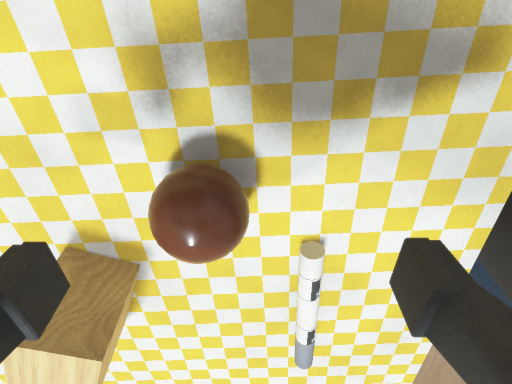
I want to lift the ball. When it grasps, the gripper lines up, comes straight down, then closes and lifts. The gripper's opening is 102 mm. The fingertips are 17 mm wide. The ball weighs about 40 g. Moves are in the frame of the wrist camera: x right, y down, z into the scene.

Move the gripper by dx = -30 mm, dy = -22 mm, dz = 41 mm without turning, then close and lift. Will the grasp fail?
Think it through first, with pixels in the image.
Open fingertips: [50, 191] and [285, 188]
Their height above the table: 39 mm
Way in: clear.
The fingers overlap it by 6 mm from their tips.
They meet a corner or a slope.
That's too steep for friction to hold.
Answer: Yes.

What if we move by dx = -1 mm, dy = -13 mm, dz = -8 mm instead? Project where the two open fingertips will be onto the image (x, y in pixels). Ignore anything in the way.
[39, 223] and [404, 219]
